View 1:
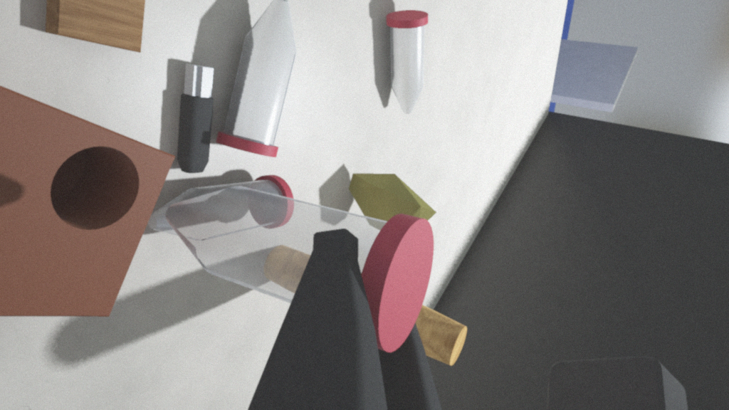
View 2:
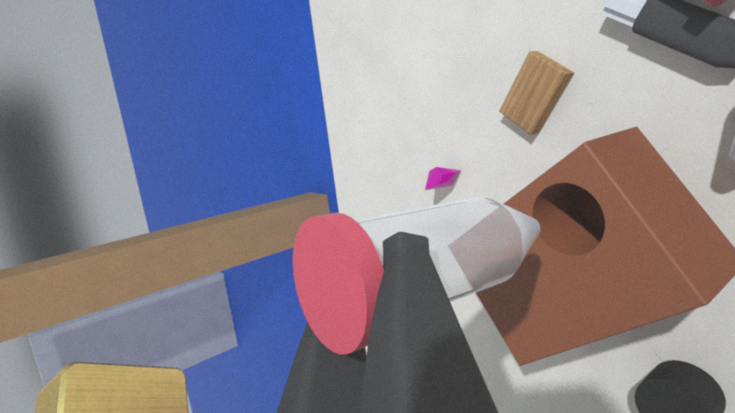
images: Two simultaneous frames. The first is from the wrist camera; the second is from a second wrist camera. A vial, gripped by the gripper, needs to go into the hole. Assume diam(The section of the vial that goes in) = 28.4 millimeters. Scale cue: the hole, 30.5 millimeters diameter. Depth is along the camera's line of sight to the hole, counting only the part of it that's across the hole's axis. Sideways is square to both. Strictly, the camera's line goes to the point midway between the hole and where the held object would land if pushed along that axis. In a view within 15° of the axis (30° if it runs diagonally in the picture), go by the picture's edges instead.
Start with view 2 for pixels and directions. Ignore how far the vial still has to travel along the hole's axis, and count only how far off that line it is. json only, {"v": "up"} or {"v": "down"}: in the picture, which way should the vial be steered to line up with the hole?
{"v": "down"}
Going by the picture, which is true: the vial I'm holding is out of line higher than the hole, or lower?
higher
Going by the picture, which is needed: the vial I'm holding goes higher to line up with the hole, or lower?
lower
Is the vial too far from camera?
No
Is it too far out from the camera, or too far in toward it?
Too far in toward the camera, 6.8 mm.
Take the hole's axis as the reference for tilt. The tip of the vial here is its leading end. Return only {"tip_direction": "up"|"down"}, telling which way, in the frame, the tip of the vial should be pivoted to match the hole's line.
{"tip_direction": "up"}
